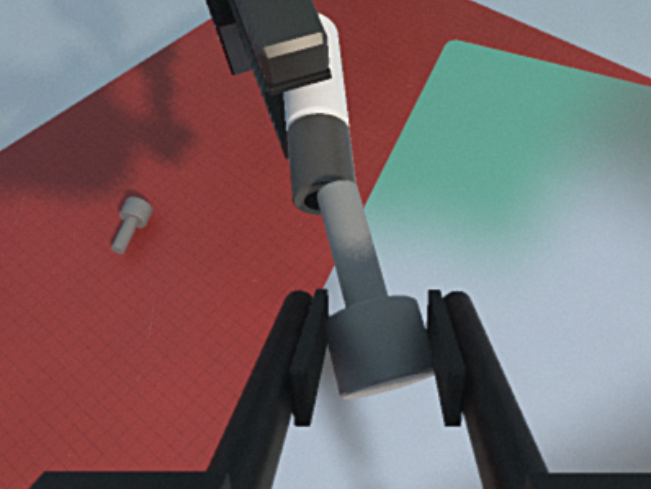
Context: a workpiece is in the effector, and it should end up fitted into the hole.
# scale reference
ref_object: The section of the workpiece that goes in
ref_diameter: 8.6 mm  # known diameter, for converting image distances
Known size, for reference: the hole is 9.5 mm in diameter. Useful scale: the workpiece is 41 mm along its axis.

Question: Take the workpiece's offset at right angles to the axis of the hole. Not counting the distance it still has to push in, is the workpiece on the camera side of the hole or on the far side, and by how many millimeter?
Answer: On the camera side, 7.4 mm.
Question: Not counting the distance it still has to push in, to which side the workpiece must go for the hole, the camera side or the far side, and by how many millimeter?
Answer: To the far side, 7.4 mm.
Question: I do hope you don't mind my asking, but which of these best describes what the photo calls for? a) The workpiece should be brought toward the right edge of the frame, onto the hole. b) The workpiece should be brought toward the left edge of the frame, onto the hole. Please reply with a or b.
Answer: b
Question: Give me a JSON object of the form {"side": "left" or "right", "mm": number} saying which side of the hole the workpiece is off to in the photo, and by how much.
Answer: {"side": "right", "mm": 2.8}
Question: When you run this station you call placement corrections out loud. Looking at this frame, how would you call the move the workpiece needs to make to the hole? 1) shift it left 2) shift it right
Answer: 1
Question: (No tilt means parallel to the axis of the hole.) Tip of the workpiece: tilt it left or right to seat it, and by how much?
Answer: Right by 8°
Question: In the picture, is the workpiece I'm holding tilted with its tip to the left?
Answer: Yes
